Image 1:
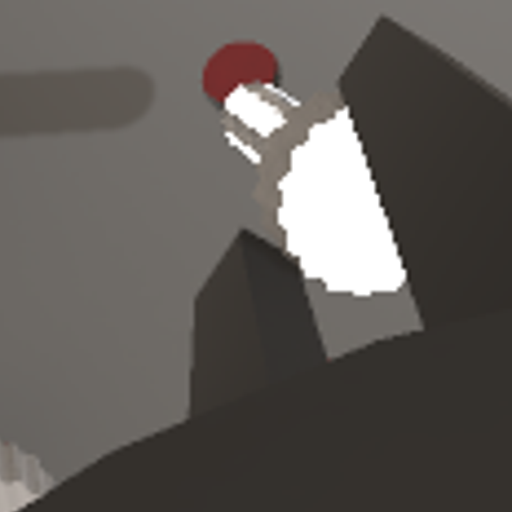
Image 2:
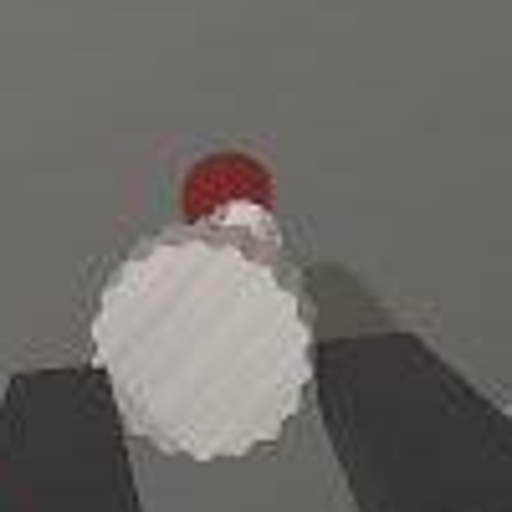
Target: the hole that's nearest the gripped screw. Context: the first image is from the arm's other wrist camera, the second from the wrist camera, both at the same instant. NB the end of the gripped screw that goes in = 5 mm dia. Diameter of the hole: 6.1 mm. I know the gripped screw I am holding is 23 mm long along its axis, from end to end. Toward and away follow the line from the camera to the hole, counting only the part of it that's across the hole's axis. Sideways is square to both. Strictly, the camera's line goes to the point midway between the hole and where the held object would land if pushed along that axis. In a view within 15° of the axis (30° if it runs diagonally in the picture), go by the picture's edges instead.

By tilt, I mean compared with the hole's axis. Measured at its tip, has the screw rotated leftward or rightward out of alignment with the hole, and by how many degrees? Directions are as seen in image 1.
Leftward, 11°
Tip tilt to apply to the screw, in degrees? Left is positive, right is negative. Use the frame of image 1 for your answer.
-11°
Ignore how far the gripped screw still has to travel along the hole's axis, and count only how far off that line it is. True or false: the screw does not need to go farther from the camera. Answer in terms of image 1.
False
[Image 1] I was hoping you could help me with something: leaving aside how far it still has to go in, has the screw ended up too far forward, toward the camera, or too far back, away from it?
forward
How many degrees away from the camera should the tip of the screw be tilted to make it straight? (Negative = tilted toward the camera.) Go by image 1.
-7°
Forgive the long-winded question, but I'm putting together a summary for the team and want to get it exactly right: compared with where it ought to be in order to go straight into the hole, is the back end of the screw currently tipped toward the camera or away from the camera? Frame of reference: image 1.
Toward
